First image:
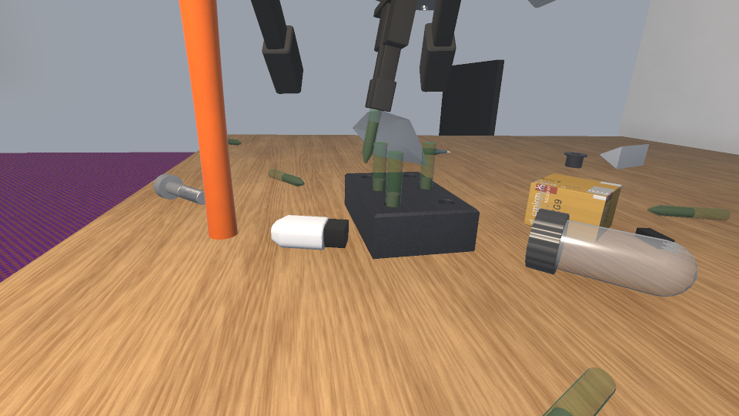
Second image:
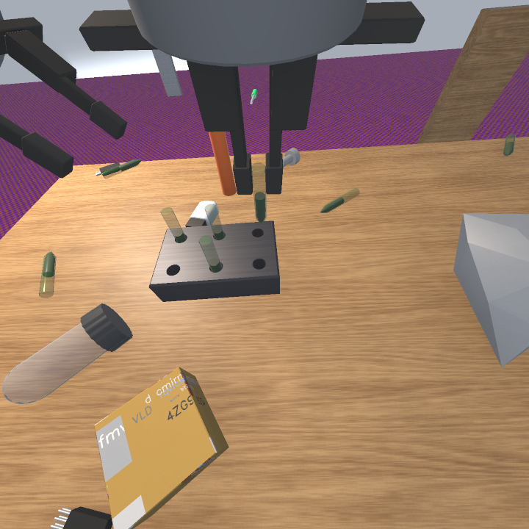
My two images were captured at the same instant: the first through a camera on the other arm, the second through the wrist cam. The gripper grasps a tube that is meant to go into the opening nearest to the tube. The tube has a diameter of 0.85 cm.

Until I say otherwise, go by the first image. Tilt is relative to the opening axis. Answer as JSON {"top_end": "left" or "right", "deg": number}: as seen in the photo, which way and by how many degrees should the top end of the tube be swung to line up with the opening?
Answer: {"top_end": "left", "deg": 10}
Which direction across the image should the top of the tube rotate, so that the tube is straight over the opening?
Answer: Left
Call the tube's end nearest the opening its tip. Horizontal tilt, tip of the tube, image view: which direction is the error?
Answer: Left
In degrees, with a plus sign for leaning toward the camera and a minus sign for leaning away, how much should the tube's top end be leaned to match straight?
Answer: +4°
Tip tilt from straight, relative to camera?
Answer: 4° toward the camera.
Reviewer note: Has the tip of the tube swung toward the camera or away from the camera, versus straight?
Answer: The tip has swung 4° toward the camera.
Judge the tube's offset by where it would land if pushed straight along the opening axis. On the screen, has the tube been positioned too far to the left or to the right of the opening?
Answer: It has been positioned too far to the left.
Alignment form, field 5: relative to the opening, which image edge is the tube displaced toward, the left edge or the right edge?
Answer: Left edge
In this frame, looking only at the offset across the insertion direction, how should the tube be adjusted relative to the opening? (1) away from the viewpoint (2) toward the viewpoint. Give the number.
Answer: 2
